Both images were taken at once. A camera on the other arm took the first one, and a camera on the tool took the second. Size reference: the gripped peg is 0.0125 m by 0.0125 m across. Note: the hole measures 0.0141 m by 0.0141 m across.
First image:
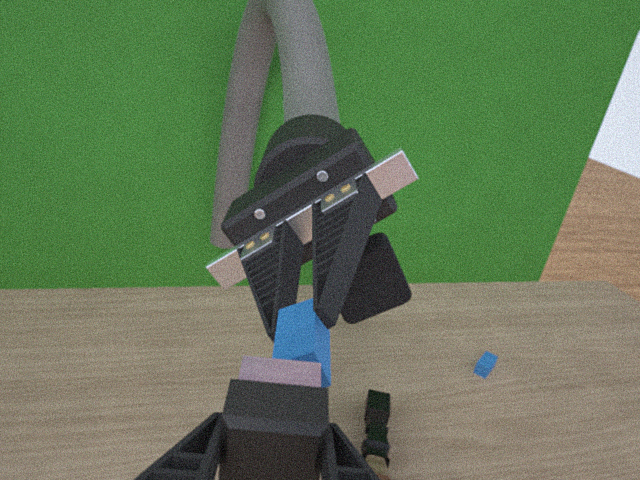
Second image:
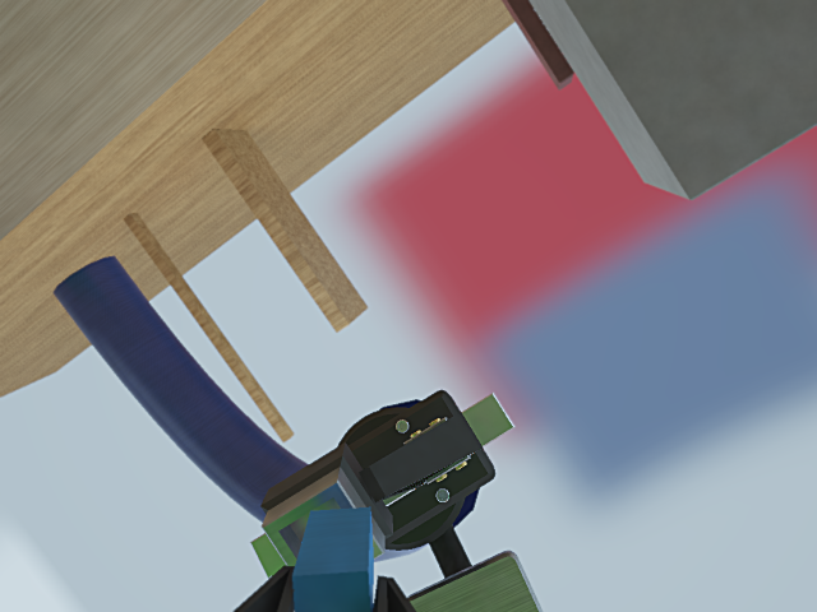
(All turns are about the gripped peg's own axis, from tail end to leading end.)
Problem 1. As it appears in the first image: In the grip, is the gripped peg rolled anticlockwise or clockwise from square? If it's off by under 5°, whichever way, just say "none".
Clockwise
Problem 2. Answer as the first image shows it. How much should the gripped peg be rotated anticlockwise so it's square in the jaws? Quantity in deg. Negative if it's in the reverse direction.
11
